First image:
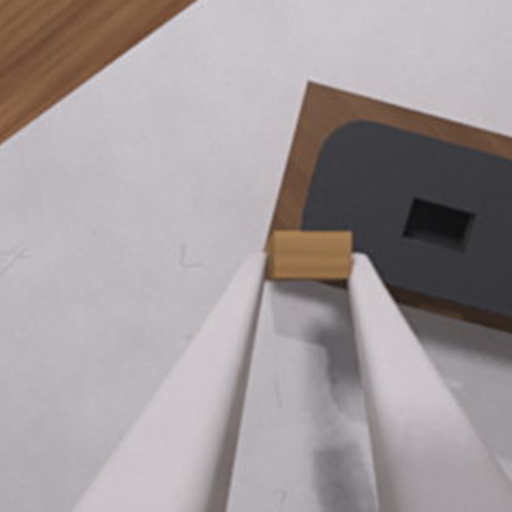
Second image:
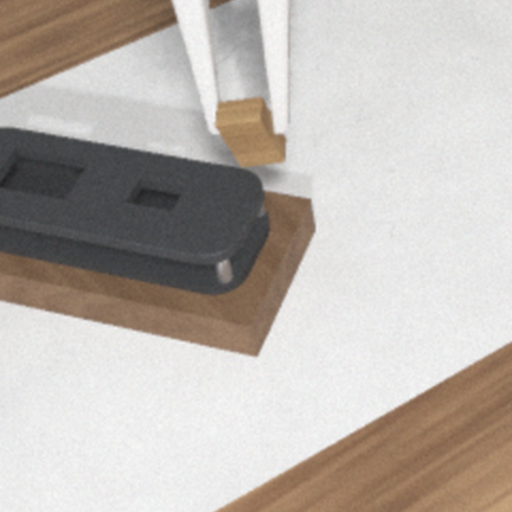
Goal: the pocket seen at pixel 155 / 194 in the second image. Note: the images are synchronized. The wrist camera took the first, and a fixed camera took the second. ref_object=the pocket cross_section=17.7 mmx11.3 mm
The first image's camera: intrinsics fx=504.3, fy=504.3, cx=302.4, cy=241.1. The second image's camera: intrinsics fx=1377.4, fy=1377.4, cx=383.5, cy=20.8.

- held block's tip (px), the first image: [295, 262]
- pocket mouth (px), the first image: [439, 225]
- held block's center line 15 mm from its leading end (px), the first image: [304, 259]
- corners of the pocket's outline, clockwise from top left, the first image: [413, 196], [476, 214], [464, 254], [401, 237]
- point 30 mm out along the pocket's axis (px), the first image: [475, 241]
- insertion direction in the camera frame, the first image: [0.01, -0.14, 0.99]
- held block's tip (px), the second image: [264, 153]
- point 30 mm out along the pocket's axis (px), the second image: [138, 132]
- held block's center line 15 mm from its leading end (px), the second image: [250, 130]
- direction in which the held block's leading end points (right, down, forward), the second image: [0.24, 0.58, 0.78]
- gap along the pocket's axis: 10.6 mm
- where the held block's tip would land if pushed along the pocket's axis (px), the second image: [268, 175]
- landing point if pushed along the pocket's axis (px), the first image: [296, 255]

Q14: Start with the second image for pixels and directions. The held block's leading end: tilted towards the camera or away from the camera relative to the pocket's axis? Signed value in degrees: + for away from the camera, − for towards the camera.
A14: 11

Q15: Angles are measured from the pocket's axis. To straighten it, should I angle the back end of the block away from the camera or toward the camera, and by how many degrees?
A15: Away from the camera, 11 degrees

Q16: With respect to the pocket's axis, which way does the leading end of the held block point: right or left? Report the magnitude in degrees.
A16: 13° right

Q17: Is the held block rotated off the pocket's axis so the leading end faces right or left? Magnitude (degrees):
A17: 13° right

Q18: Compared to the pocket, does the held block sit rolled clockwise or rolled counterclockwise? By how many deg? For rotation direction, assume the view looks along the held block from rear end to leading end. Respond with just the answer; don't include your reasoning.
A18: 14° counterclockwise

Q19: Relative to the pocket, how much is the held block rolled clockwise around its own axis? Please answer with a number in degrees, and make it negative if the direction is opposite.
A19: -14

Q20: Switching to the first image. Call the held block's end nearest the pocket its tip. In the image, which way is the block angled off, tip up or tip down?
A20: Tip down

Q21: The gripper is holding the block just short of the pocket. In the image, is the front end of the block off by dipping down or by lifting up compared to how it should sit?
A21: down
